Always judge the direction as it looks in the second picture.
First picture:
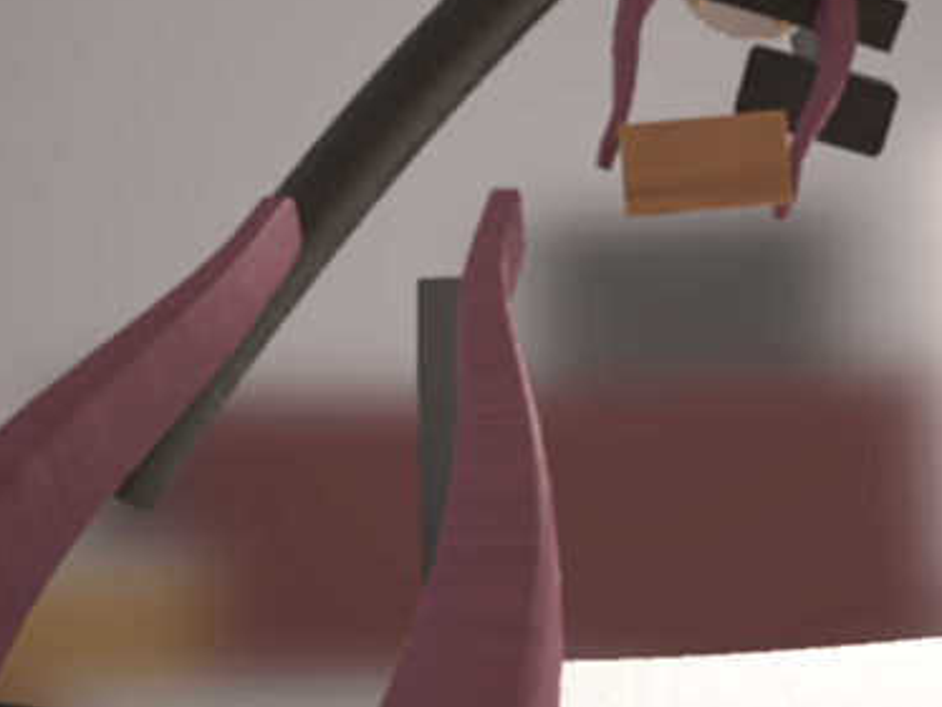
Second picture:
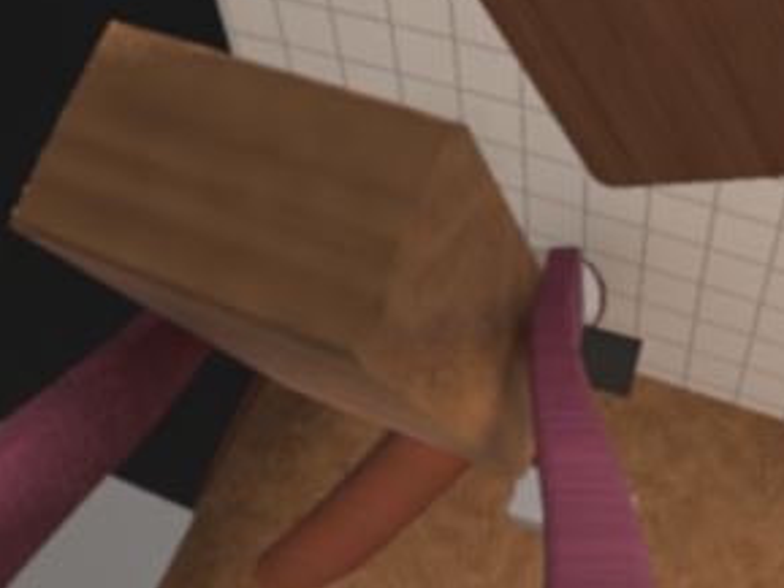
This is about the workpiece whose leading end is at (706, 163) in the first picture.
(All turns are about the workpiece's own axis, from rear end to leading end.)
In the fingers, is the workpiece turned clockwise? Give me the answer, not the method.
yes
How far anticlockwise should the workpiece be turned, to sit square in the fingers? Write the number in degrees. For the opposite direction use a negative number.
21
